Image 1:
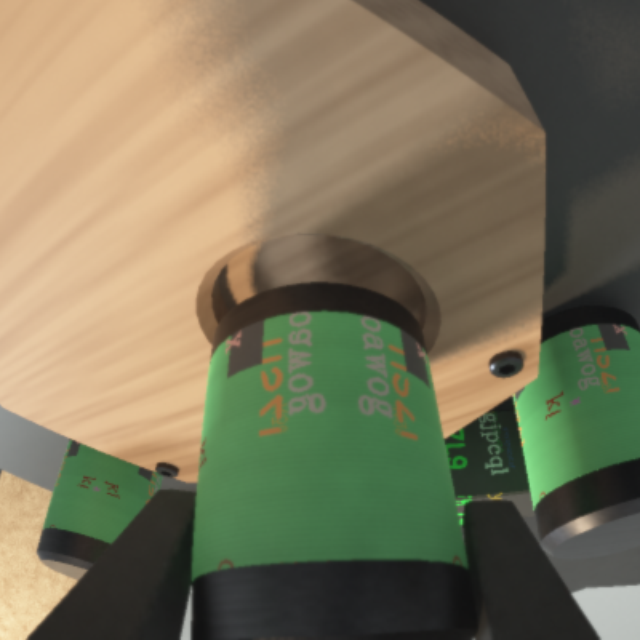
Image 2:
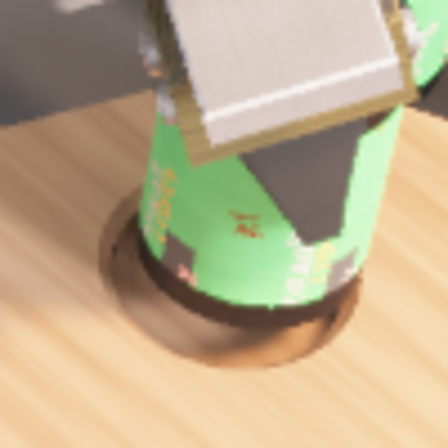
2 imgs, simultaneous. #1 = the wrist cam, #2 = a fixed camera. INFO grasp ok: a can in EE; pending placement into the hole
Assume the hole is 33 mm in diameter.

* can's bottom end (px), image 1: (318, 343)
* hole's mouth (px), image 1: (317, 326)
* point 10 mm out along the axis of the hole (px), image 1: (312, 382)
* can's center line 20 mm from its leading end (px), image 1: (323, 464)
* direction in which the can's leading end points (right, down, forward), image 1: [-0.10, -0.63, 0.77]
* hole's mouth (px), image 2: (229, 265)
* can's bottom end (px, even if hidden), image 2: (247, 257)
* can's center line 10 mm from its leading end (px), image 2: (258, 207)
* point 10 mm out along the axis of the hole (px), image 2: (240, 220)
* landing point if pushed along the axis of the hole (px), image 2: (246, 263)
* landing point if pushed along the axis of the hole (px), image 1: (319, 336)
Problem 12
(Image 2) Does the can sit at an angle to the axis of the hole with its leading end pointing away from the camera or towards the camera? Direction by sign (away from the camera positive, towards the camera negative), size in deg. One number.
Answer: -5
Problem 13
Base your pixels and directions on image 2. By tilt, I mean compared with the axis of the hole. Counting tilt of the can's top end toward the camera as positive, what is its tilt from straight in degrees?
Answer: -5°
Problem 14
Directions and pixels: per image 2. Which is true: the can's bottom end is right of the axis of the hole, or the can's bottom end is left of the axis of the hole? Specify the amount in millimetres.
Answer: 2.2 mm right
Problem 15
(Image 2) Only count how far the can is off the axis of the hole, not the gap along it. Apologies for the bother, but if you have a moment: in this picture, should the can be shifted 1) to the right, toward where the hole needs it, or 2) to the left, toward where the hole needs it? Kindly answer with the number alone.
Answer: 2
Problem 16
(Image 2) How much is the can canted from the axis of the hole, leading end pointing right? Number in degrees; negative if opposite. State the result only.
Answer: 1
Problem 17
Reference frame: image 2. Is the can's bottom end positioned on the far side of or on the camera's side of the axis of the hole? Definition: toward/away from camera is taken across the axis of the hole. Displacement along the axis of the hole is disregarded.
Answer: far side
